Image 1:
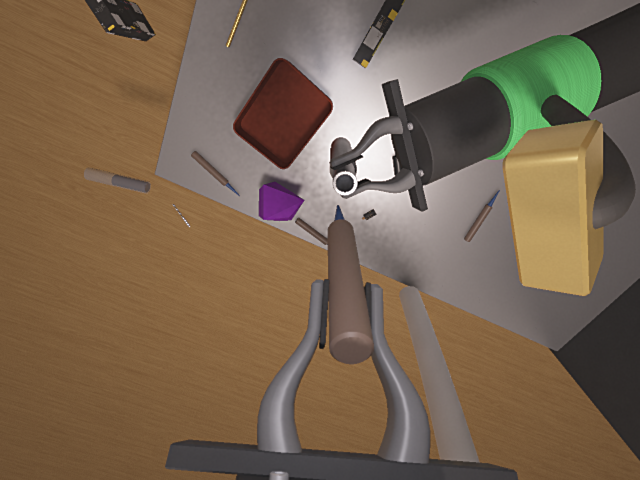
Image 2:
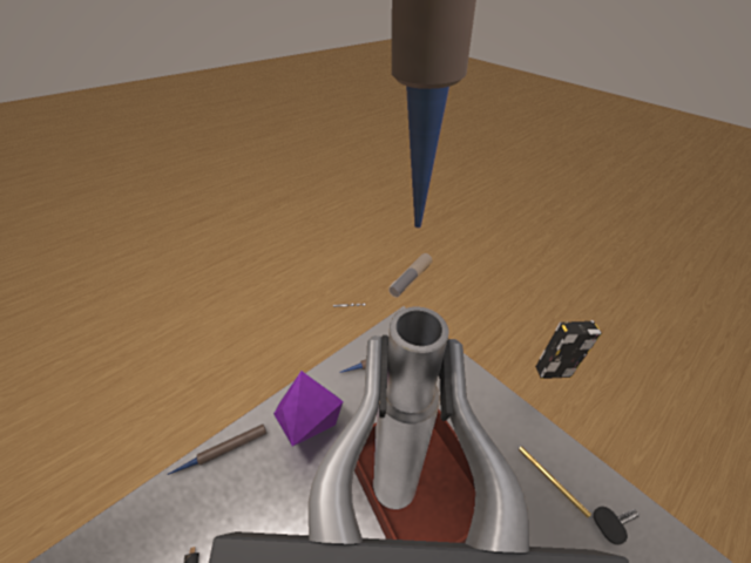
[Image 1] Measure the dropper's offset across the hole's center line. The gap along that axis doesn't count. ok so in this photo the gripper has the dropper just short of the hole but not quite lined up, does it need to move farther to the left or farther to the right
farther to the right
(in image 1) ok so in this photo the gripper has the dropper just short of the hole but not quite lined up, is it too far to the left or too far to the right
too far to the left
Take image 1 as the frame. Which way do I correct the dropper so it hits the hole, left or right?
right
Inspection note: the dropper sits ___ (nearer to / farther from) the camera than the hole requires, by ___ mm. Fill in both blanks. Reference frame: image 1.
Farther from, 4.4 mm
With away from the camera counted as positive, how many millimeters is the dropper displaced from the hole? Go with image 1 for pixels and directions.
4.4 mm
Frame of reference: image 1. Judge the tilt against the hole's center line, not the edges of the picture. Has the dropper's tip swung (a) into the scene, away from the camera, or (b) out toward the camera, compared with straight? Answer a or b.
b
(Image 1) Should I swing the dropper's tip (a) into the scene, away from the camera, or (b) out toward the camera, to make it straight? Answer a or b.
a
